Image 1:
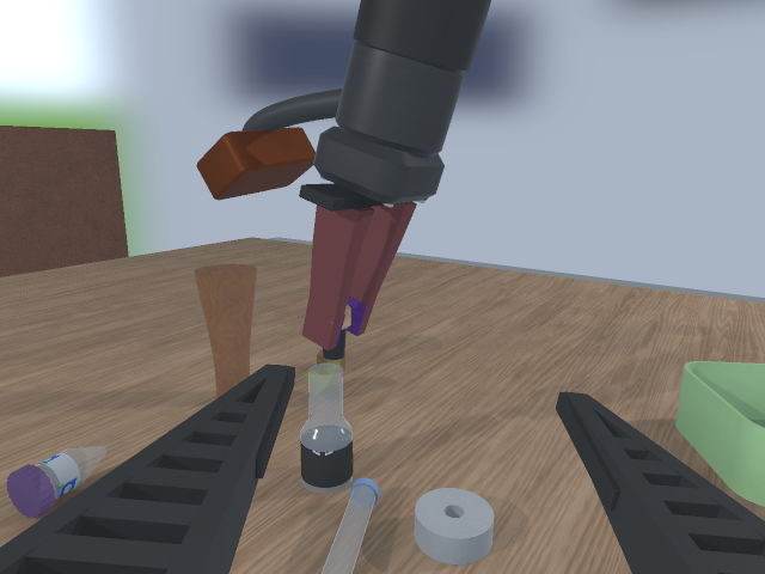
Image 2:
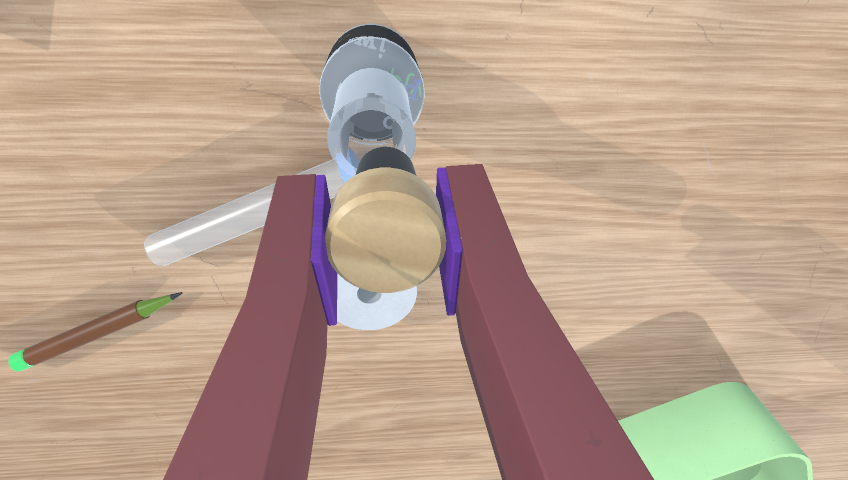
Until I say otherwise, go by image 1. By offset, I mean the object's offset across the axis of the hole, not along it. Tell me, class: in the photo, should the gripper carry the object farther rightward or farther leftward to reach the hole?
It should carry it farther leftward.
